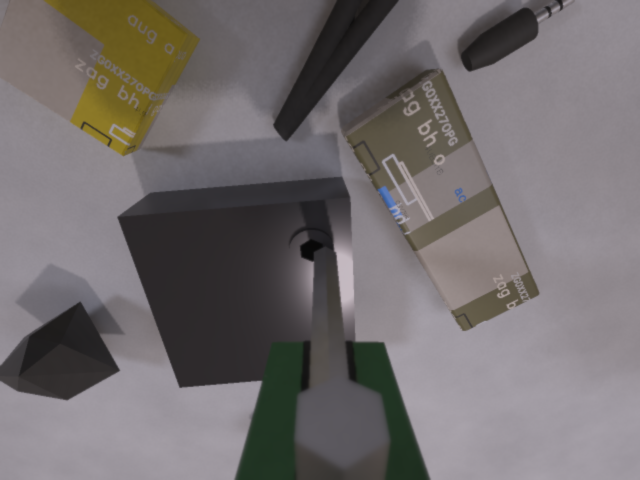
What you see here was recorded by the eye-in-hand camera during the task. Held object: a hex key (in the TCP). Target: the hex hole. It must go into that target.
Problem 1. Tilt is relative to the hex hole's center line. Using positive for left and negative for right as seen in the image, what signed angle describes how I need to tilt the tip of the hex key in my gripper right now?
2°
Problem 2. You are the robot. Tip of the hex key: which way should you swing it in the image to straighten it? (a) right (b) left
b
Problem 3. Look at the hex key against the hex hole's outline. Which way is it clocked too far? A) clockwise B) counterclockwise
A
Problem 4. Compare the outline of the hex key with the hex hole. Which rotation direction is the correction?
Counterclockwise
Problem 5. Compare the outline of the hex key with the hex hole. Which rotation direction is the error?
Clockwise
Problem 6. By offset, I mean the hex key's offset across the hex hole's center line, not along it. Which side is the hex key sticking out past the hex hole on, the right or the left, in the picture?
right
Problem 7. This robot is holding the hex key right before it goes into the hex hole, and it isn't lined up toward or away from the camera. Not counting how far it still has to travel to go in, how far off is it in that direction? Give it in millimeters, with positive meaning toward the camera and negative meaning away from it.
-1.6 mm
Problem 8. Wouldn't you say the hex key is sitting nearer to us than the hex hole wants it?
No
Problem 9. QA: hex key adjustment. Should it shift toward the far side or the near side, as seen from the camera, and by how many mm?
Near side, 1.6 mm
